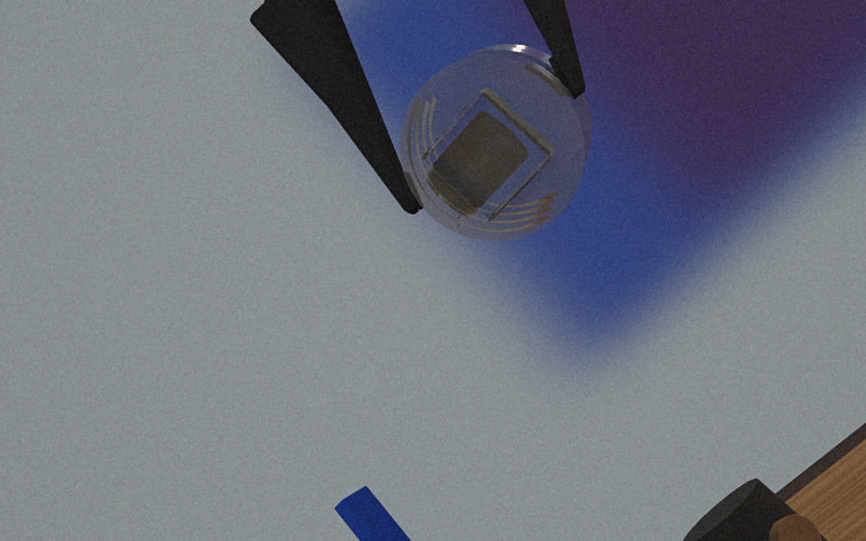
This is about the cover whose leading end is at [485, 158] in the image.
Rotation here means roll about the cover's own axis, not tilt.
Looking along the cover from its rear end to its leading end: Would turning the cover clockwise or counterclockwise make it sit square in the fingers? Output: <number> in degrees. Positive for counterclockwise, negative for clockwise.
11
